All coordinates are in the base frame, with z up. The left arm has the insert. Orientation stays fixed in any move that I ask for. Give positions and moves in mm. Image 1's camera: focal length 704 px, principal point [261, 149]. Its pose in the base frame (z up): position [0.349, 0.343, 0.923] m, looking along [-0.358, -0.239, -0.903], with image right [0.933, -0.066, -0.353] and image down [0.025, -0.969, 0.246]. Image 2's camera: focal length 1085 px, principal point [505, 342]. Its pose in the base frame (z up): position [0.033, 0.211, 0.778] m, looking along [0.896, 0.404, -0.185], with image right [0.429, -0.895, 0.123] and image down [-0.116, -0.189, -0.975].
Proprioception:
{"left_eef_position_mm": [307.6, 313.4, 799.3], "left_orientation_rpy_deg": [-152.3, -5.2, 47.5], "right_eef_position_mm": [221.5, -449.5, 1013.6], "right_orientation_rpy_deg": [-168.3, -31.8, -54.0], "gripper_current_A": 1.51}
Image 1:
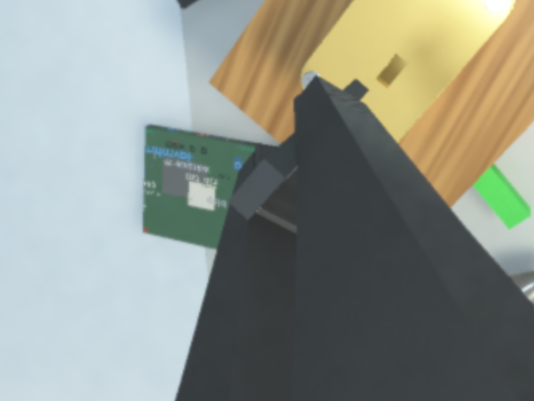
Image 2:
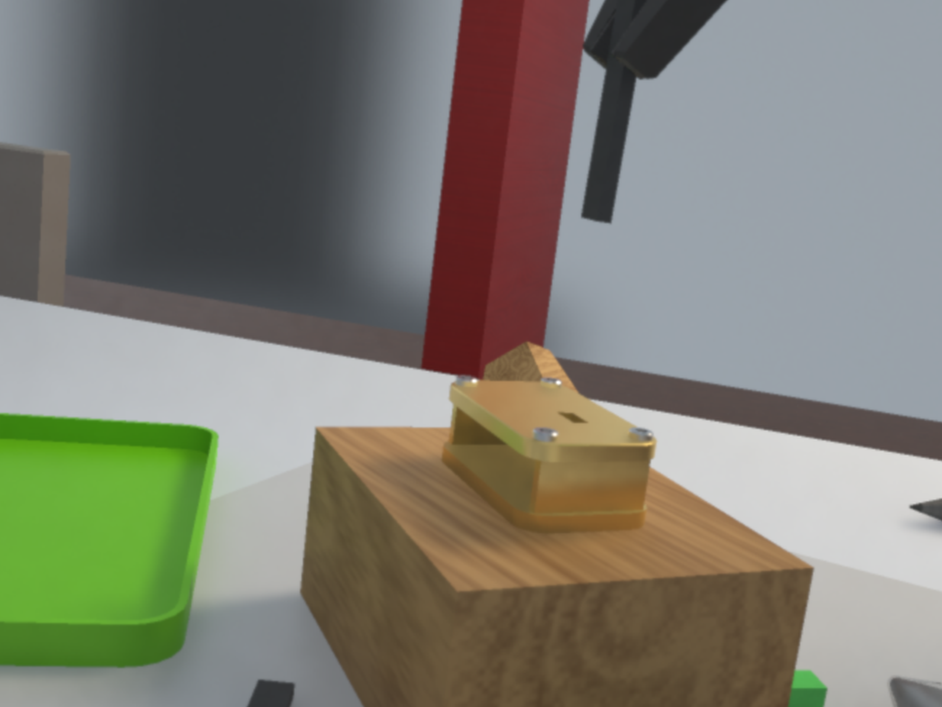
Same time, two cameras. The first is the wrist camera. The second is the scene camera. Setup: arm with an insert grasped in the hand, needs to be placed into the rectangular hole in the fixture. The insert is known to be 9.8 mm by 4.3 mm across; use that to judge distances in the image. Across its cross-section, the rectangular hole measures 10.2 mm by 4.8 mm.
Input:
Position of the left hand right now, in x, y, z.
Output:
[307.6, 313.4, 799.3]
